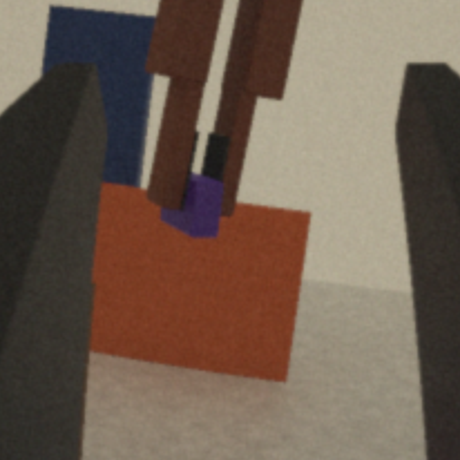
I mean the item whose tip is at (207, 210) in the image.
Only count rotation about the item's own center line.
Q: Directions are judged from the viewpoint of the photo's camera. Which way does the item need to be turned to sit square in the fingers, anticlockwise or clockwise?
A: Clockwise
